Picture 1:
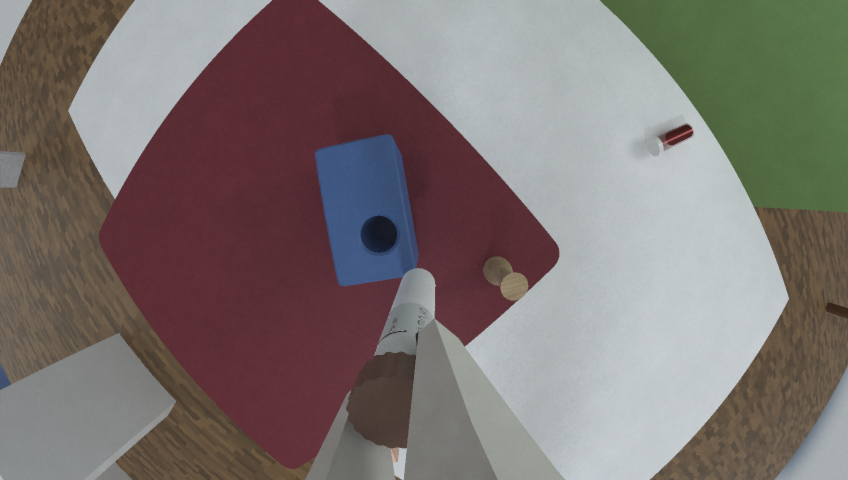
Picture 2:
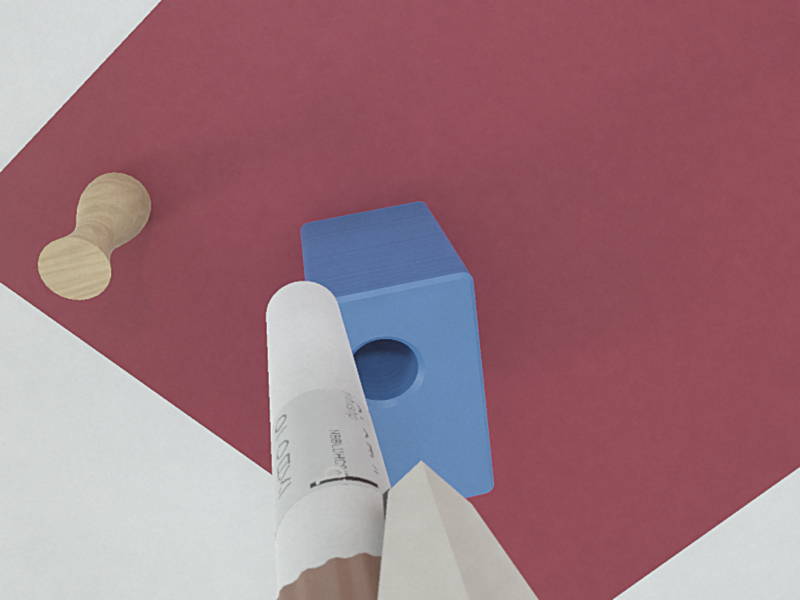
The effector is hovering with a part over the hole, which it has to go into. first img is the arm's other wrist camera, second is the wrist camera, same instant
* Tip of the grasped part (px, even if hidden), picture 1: (418, 284)
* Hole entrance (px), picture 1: (378, 234)
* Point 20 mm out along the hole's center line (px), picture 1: (373, 237)
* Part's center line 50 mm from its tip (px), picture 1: (412, 316)
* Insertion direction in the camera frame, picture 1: [0.01, -0.10, 0.99]
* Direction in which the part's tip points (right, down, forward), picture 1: [0.04, -0.16, 0.99]
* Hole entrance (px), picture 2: (383, 373)
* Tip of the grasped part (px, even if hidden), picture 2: (303, 313)
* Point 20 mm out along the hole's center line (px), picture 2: (393, 410)
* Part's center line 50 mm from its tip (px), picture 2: (318, 407)
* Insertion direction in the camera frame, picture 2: [-0.16, -0.44, 0.89]
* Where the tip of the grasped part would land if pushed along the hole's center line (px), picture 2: (301, 296)
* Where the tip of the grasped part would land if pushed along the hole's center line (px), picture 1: (418, 280)

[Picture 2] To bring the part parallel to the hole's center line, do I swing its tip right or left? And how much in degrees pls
Right, 2.2°

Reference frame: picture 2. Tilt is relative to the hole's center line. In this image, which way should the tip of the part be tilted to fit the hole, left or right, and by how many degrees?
Right, 2.2 degrees

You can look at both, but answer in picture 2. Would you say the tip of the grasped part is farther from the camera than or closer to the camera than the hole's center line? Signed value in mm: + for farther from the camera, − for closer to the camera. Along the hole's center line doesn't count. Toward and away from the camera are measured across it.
-31.6

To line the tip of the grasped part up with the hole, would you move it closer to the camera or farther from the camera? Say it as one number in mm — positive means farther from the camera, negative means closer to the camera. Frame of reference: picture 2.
31.6

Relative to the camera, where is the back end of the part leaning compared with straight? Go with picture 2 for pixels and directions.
Toward the camera
